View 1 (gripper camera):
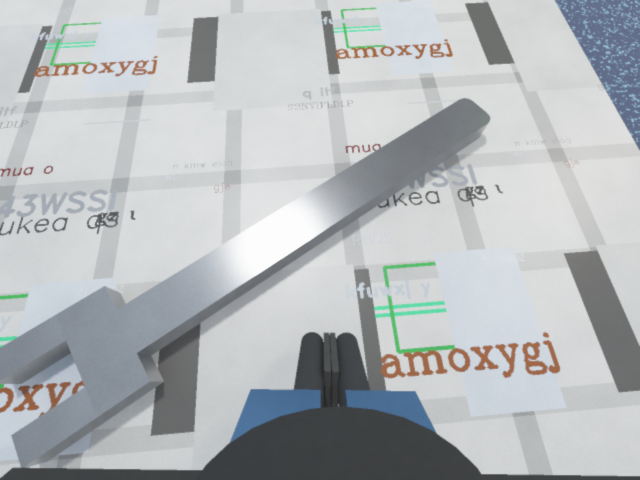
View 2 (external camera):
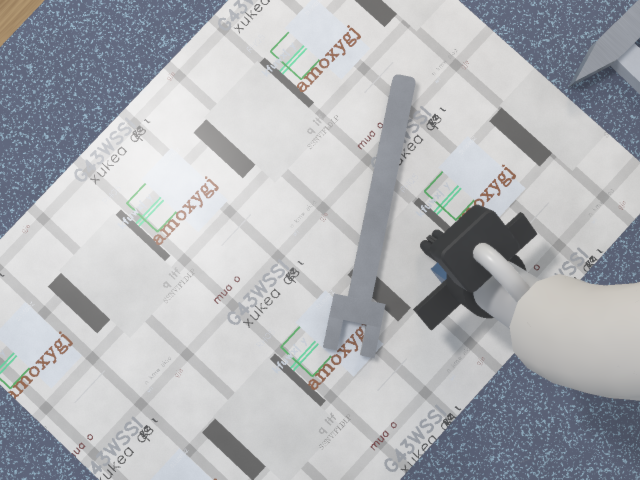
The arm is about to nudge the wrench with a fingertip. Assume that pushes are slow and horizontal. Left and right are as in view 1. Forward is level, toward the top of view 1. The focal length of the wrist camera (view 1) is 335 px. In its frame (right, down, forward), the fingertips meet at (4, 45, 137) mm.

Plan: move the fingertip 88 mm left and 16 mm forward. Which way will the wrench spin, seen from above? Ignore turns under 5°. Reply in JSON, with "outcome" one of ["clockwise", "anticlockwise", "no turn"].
{"outcome": "clockwise"}

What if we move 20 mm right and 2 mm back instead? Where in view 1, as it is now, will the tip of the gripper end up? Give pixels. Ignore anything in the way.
(378, 355)

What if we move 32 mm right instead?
(407, 350)

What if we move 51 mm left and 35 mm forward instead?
(215, 268)

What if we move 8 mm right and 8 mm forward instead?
(347, 329)

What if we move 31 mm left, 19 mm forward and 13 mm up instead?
(252, 297)
